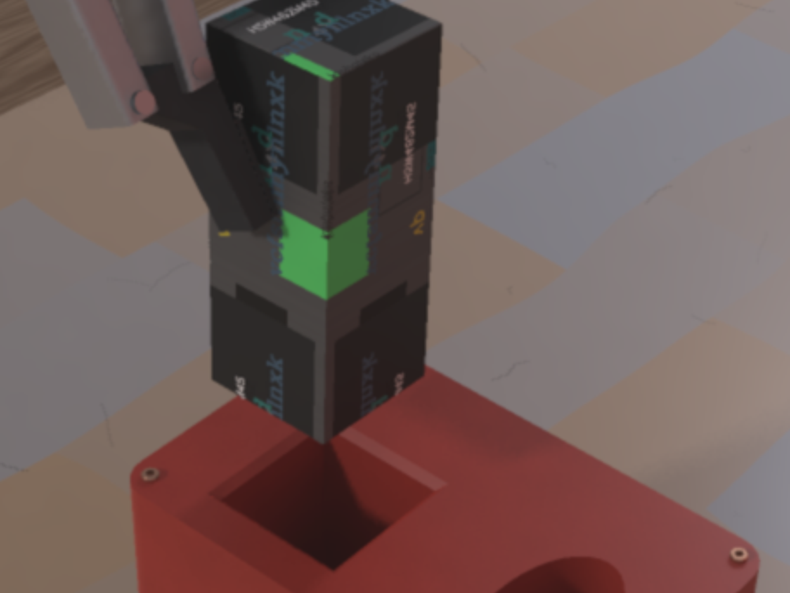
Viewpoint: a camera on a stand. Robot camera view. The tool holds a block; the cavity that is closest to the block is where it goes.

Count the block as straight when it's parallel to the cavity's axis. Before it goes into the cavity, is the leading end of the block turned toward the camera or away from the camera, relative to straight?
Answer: toward

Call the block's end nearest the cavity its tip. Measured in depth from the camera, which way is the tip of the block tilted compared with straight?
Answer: Toward the camera

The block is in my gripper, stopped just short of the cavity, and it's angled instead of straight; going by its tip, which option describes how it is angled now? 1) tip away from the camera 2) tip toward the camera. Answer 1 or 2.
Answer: 2

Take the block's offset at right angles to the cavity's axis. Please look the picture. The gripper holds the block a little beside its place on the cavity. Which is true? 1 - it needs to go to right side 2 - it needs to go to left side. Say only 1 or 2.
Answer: 1

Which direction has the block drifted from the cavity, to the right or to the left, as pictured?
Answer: It has drifted to the left.

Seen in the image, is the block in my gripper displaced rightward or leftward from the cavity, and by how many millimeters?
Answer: Leftward, 2.0 mm

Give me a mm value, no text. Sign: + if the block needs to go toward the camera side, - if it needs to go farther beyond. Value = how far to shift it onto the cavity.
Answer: 10.5

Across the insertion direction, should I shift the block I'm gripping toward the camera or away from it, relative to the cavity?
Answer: I should shift it toward the camera.
